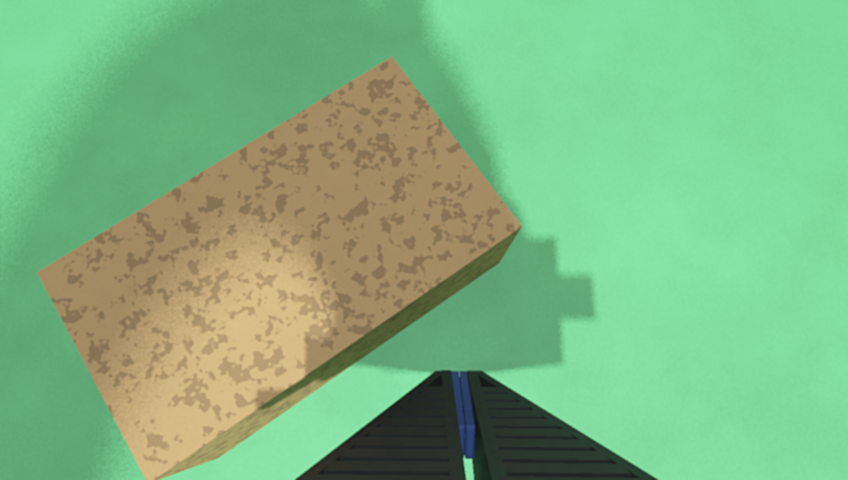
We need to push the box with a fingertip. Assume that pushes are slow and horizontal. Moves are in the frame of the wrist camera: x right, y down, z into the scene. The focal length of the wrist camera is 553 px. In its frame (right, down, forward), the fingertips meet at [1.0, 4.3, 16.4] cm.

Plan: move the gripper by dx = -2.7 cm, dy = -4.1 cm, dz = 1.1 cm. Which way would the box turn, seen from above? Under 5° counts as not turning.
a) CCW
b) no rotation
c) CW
a

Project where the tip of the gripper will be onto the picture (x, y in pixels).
[371, 245]

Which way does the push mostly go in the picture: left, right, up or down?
up

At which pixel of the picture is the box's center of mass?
[301, 267]

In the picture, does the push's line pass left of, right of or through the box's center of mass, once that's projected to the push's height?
Right of it

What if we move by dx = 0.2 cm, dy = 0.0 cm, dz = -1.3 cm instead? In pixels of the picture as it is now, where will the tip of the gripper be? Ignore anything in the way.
[470, 396]

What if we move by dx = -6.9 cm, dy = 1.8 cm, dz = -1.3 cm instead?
[209, 462]
